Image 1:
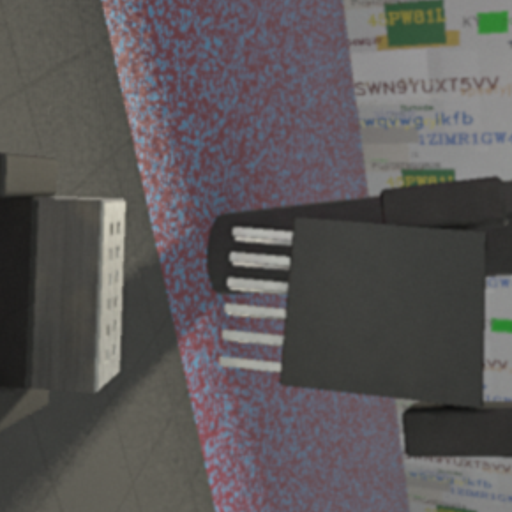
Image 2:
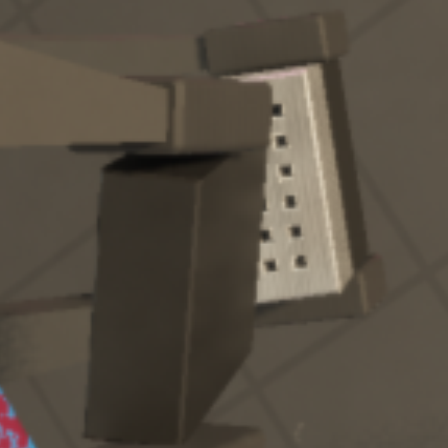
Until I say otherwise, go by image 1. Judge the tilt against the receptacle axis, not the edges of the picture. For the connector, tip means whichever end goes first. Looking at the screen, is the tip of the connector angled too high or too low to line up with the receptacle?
Too high
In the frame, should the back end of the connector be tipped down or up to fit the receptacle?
up
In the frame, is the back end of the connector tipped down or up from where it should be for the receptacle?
down
